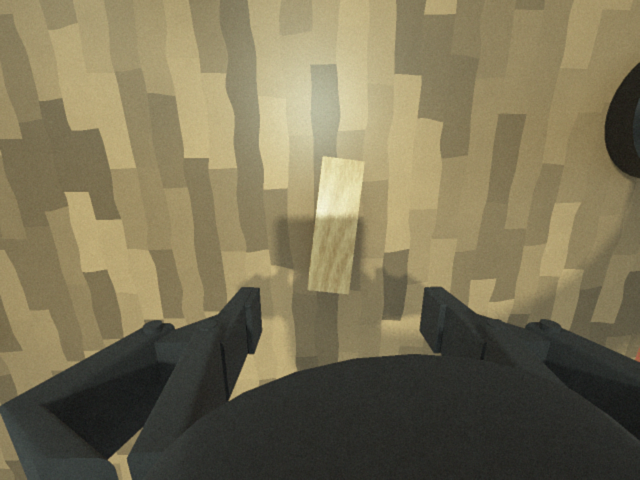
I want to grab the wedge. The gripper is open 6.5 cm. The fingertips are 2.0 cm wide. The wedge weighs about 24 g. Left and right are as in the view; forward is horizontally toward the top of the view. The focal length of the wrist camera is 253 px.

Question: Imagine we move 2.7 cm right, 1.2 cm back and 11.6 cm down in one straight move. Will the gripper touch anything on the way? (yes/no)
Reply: yes

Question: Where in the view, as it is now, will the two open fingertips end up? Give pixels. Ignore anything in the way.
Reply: (322, 250) and (397, 250)

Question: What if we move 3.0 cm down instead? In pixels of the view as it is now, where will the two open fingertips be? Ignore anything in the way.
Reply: (273, 278) and (398, 278)

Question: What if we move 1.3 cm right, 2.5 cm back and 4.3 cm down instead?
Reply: (302, 309) and (410, 308)

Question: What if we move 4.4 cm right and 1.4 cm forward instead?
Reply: (371, 276) and (535, 276)

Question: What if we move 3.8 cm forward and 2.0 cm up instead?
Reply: (239, 227) and (461, 227)

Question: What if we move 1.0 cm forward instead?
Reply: (259, 287) and (423, 287)

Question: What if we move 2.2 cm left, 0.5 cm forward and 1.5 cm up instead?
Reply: (187, 318) and (376, 317)

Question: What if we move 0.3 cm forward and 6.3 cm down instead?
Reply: (281, 254) and (382, 254)

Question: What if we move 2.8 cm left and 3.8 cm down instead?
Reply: (224, 273) and (342, 273)
